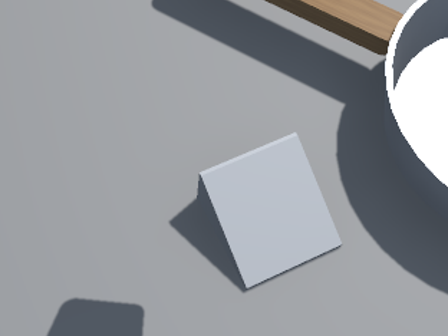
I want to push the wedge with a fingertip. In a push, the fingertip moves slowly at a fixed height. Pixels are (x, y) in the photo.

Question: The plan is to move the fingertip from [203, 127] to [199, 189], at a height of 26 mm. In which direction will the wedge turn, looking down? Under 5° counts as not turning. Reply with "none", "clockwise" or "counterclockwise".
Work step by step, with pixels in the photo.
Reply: In the photo, it goes mostly down.
The center of mass is at [263, 201]. Projected to the push's height, it's at [266, 188].
The push's line passes left of the center of mass.
Pushing down, left of the center of mass, turns it counterclockwise.
Answer: counterclockwise
